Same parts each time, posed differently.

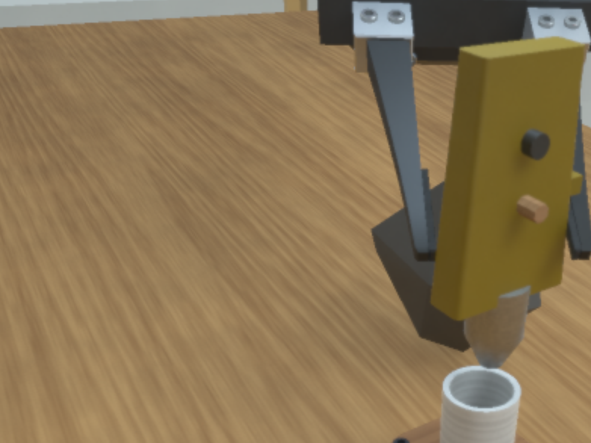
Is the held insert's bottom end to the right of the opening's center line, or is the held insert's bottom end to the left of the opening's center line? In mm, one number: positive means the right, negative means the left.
+1.7
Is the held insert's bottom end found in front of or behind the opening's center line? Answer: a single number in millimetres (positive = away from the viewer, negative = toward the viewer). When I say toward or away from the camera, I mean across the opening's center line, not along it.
+0.5
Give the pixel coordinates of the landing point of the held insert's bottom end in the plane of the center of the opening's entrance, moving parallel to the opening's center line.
(488, 387)

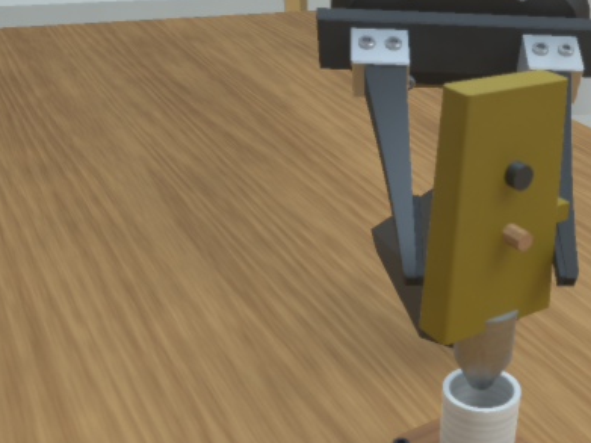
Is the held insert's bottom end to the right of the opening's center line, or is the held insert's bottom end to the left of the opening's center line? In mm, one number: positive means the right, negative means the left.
-0.6
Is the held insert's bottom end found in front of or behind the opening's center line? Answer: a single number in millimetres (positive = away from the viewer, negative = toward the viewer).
+0.8
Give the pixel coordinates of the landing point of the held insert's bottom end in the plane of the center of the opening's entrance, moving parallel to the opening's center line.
(479, 386)

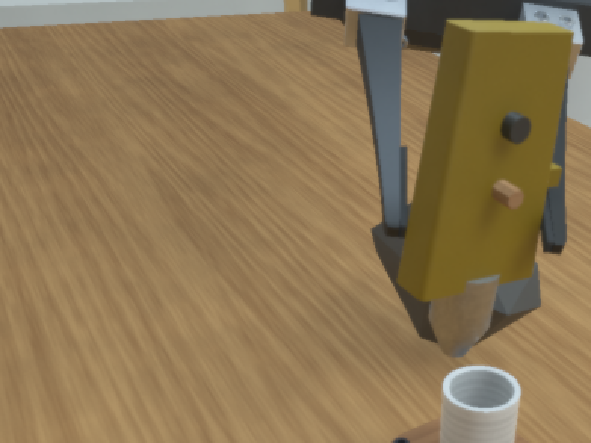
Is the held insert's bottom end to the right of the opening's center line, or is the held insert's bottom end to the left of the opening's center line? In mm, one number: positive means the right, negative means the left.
-8.7
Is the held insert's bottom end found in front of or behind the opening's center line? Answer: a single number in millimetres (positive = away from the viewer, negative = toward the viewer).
-1.8
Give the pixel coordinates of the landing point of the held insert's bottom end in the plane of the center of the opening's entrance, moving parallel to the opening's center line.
(451, 389)

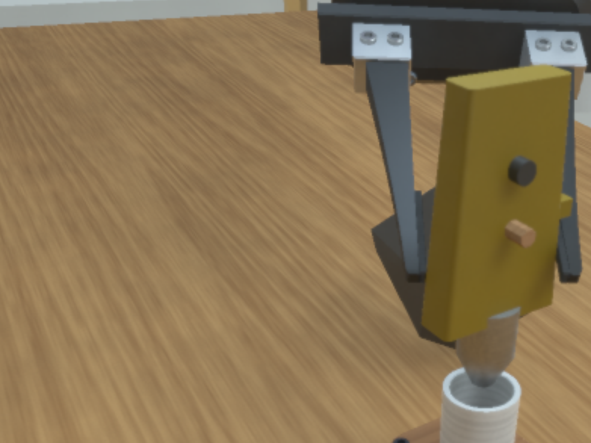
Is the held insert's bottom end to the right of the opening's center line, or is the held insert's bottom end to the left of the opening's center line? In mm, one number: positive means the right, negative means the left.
0.0
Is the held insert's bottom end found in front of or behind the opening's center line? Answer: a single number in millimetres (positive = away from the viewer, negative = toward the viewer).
0.0
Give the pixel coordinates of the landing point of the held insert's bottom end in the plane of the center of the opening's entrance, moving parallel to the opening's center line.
(481, 387)

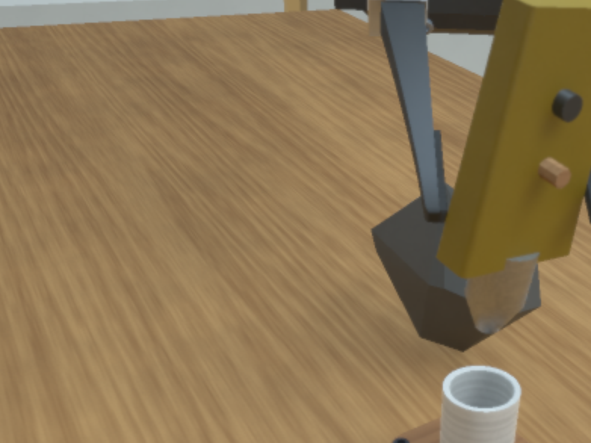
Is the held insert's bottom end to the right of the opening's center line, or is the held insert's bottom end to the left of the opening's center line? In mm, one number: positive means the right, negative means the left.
-0.1
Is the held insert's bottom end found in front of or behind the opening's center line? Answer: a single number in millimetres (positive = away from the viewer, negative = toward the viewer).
+2.1
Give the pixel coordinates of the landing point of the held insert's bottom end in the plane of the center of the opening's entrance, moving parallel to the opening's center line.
(481, 383)

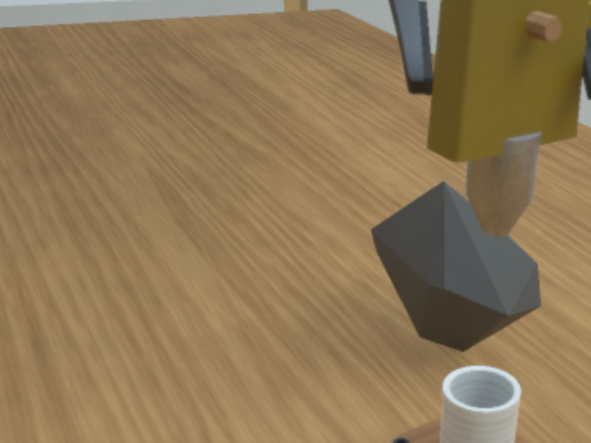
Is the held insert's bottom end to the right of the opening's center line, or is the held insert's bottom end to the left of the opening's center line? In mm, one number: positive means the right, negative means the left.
-0.1
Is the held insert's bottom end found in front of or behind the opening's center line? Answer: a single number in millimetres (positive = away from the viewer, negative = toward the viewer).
-0.5
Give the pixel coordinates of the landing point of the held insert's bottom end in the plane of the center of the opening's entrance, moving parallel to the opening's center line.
(481, 388)

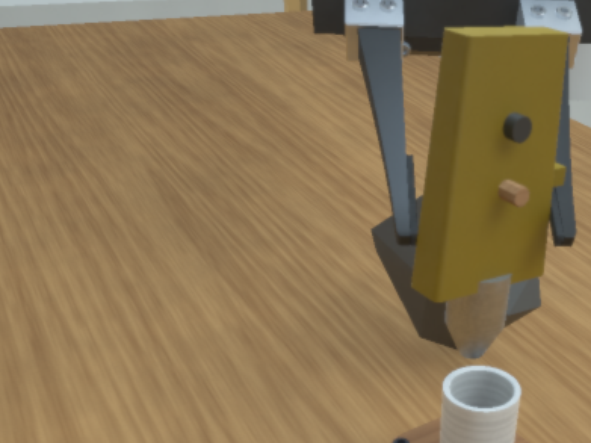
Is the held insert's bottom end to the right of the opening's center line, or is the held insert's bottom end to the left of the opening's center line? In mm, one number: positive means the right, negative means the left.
-3.9
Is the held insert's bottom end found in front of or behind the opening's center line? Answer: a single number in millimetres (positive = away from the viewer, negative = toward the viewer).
+1.6
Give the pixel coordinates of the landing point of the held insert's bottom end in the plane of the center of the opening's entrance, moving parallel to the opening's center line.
(468, 383)

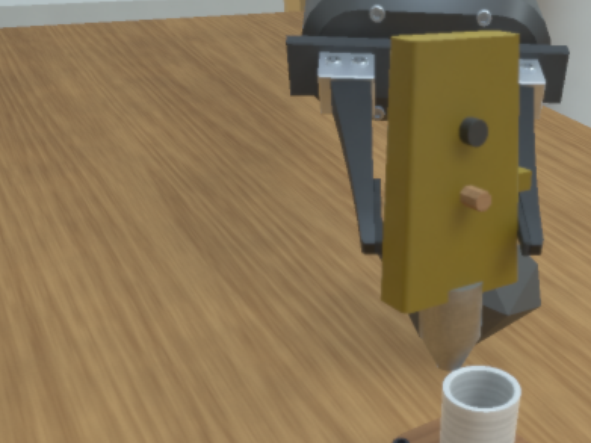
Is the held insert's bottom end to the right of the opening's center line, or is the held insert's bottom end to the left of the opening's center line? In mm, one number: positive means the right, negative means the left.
-9.5
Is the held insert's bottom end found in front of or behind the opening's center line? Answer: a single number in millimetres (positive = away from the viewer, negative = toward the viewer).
-4.0
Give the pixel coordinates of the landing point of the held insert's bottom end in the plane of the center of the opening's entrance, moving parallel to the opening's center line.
(447, 393)
